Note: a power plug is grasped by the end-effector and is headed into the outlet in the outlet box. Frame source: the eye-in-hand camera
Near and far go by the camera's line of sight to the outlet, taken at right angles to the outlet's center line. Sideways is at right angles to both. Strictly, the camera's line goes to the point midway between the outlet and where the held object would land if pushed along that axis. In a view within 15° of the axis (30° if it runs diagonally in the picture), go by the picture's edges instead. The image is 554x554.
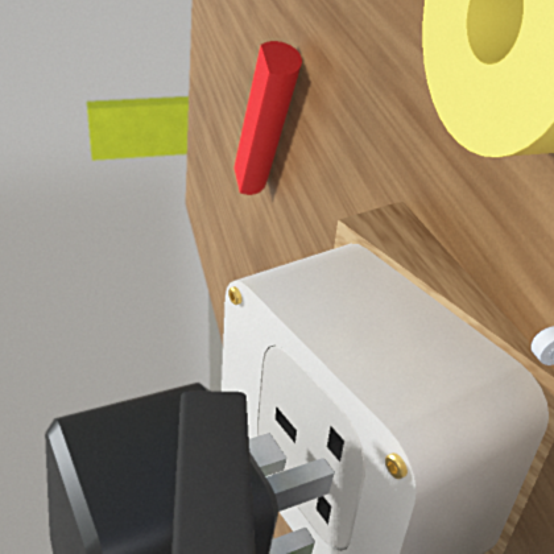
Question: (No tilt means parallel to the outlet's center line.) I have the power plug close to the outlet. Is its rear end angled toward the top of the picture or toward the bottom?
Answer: Top
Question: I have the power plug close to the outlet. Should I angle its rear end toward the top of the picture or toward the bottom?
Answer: Bottom
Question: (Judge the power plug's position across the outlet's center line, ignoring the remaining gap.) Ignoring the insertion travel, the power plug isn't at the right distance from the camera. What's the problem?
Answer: It's too close to the camera.
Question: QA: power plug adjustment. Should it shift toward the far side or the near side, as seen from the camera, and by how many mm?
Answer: Far side, 3.2 mm
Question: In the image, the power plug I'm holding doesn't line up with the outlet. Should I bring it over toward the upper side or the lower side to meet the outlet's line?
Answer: upper
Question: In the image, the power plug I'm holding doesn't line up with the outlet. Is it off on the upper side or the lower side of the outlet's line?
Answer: lower
